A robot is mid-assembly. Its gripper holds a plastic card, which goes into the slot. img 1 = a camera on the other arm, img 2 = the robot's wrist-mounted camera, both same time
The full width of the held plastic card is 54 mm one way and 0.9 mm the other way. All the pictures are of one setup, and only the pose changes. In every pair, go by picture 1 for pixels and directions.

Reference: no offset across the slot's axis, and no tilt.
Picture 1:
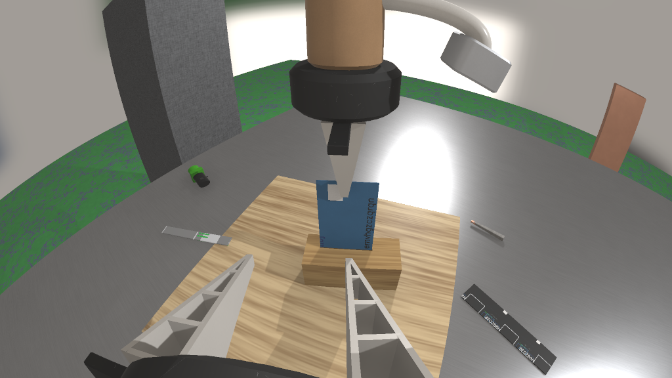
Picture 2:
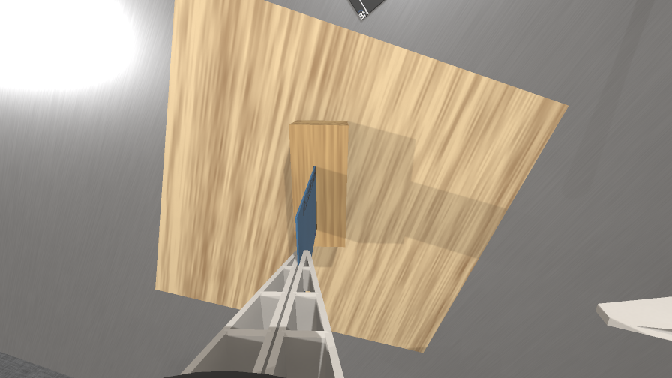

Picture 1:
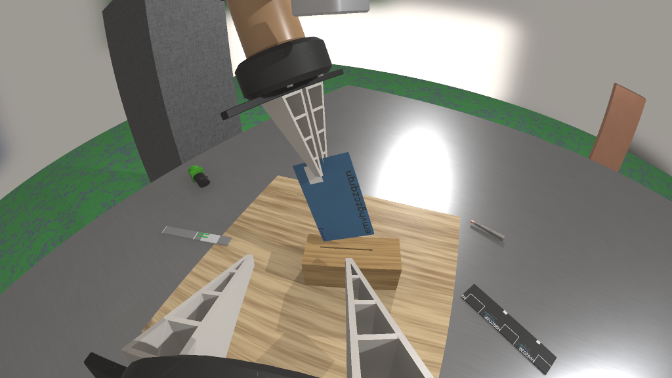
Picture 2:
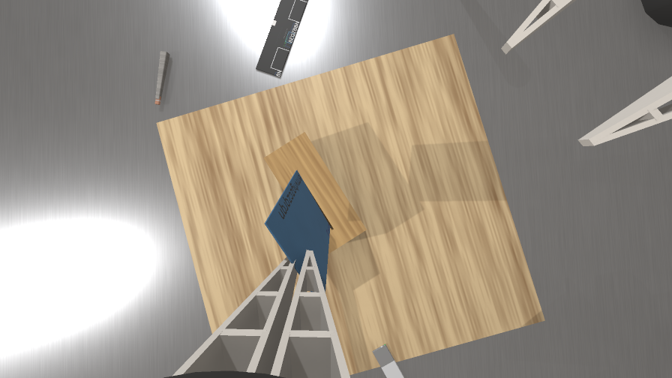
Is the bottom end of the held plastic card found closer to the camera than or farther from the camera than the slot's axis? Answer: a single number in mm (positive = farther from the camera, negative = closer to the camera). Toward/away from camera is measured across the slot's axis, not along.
-2
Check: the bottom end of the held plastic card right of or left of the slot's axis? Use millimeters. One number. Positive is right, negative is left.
2
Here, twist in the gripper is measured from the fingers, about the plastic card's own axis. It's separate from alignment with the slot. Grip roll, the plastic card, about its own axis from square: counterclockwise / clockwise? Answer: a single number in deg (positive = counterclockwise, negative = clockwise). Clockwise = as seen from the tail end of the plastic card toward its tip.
28
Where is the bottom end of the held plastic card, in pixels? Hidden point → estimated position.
[348, 238]
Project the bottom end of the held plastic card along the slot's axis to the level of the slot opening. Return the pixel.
[347, 250]
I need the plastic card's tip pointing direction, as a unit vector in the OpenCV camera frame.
[0.31, 0.87, 0.38]

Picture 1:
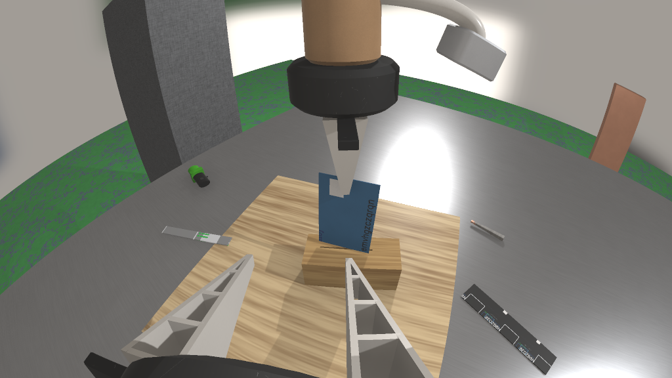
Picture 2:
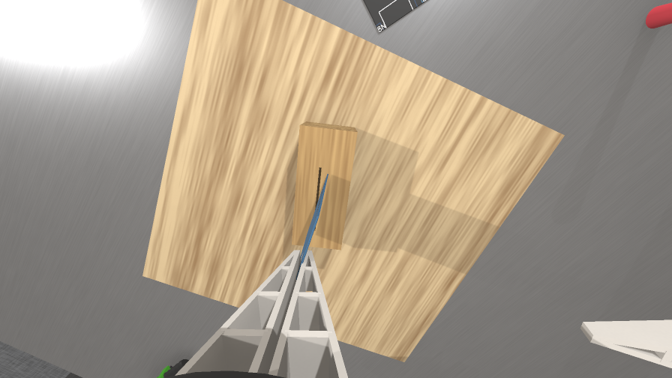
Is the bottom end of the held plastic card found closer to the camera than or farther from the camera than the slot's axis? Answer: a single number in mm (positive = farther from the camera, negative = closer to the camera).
-1
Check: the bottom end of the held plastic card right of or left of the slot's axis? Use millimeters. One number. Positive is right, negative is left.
-3
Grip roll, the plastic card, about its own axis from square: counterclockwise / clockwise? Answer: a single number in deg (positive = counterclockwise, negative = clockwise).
-18
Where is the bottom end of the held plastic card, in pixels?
[343, 247]
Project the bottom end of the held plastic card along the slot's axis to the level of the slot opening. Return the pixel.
[343, 248]
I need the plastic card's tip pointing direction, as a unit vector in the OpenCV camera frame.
[-0.03, 0.80, 0.60]

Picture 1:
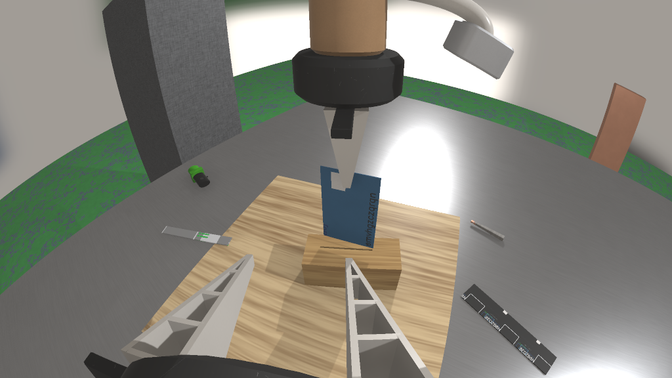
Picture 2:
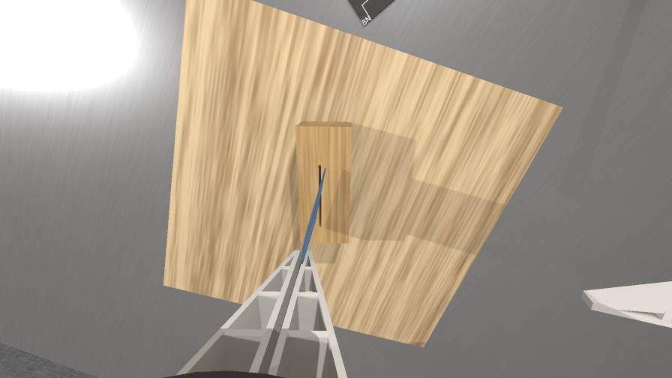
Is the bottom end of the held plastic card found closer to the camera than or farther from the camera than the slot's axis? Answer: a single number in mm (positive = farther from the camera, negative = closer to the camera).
2
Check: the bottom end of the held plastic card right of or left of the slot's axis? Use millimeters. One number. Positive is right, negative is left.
2
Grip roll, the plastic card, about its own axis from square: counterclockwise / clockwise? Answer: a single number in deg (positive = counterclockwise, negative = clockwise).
-16
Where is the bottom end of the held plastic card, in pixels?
[348, 241]
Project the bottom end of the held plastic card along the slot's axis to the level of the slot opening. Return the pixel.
[347, 247]
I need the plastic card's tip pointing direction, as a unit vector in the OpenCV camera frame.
[0.01, 0.80, 0.60]

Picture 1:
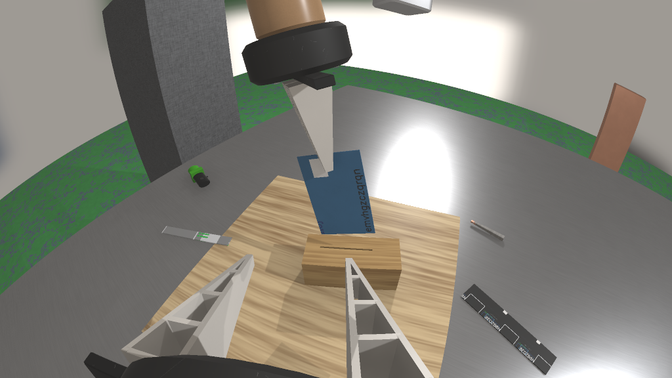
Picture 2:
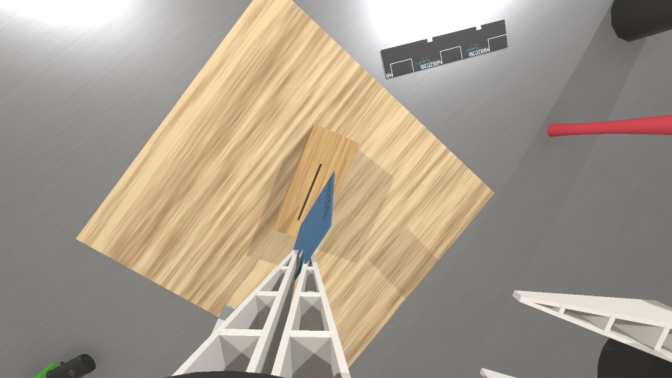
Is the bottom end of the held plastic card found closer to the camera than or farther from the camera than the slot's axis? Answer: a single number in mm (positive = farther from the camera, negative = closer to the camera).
-5
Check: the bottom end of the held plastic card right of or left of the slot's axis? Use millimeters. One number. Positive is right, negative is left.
1
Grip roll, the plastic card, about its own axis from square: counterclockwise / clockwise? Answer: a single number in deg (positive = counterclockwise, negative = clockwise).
-30
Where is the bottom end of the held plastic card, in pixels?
[347, 233]
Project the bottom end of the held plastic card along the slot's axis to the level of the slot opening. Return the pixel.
[347, 251]
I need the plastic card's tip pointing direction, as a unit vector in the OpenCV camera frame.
[0.22, 0.84, 0.50]

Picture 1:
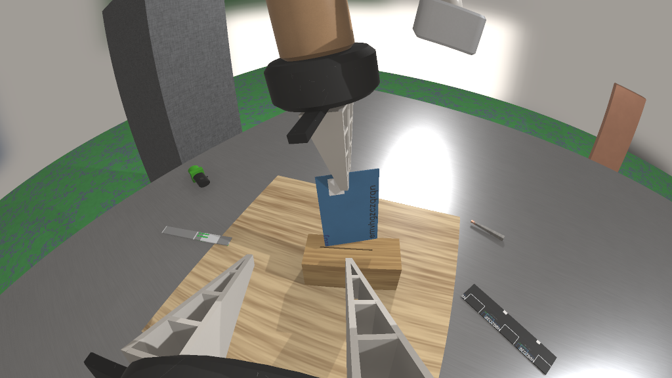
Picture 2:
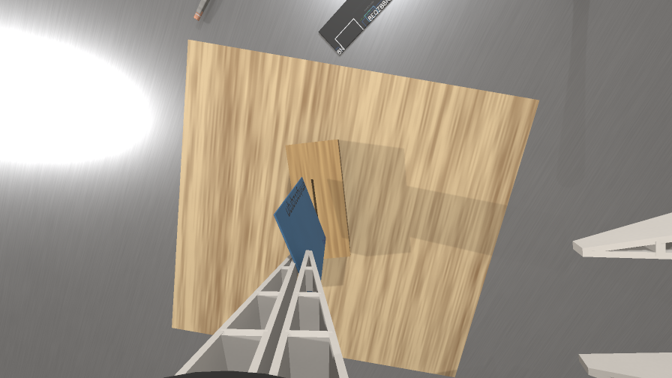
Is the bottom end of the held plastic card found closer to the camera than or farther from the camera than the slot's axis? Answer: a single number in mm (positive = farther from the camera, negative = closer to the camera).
0
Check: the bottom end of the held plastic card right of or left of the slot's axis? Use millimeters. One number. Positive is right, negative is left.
5
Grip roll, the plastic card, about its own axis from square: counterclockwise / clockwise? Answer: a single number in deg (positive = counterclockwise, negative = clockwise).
20
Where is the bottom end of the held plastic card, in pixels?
[351, 242]
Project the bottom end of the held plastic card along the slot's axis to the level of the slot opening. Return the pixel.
[351, 248]
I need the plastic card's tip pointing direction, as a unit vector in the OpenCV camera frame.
[0.08, 0.79, 0.61]
